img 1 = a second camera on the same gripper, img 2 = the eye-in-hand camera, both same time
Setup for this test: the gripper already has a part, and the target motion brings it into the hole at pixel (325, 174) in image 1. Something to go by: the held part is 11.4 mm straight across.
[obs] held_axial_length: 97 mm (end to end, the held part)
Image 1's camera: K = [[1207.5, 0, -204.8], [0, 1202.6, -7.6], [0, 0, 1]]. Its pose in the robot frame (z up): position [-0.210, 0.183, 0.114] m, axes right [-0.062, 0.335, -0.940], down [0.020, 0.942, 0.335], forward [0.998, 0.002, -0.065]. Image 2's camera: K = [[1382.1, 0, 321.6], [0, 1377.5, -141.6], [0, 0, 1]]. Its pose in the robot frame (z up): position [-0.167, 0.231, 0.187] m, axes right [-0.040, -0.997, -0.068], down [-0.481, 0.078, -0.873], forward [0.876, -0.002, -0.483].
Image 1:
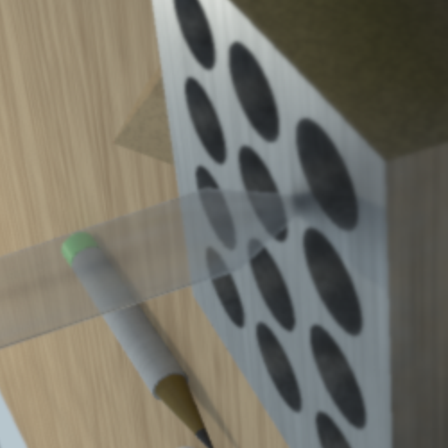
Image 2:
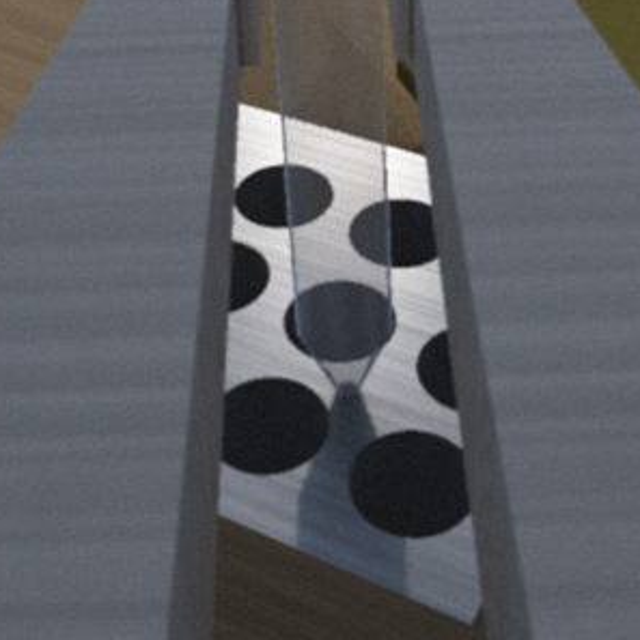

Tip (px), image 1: [293, 204]
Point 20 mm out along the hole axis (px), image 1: [170, 222]
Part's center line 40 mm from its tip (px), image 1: [11, 298]
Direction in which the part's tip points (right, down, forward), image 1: [0.95, -0.32, 0.01]
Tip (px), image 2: [348, 387]
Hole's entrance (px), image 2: [413, 481]
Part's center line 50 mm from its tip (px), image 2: [328, 39]
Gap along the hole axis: 0.2 mm
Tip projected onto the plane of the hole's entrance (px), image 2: [348, 388]
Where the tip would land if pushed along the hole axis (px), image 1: [294, 204]
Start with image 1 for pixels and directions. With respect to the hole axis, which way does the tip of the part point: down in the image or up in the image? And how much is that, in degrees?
Up, 1°
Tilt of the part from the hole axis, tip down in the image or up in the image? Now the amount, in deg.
Up, 1°
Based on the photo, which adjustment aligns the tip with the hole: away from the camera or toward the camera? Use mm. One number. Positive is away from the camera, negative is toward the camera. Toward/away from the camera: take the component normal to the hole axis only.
-15.3
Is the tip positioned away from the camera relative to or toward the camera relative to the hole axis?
Away
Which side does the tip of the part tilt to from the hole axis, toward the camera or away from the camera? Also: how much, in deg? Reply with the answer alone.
0°
